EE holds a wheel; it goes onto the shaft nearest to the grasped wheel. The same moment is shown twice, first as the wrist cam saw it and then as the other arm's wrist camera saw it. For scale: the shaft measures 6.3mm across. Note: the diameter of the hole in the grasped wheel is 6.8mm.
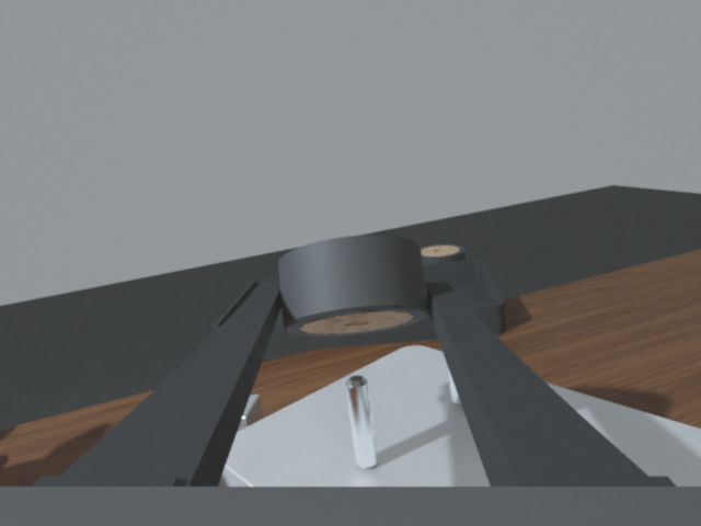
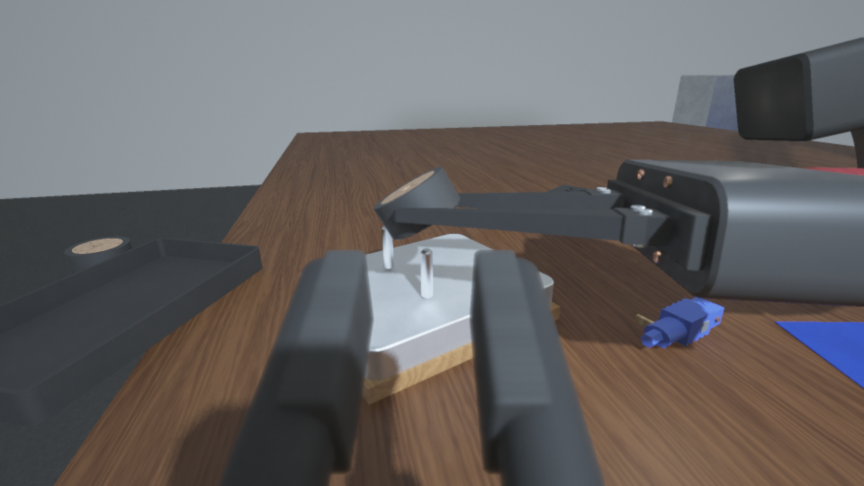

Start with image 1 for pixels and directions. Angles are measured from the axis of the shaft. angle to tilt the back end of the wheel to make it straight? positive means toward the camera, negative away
+30.2°
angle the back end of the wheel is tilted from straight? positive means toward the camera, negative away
-30.2°
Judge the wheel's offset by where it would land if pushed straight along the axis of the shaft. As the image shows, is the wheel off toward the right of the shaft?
Yes
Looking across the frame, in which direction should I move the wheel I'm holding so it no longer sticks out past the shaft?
To the left.
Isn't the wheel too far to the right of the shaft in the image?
Yes
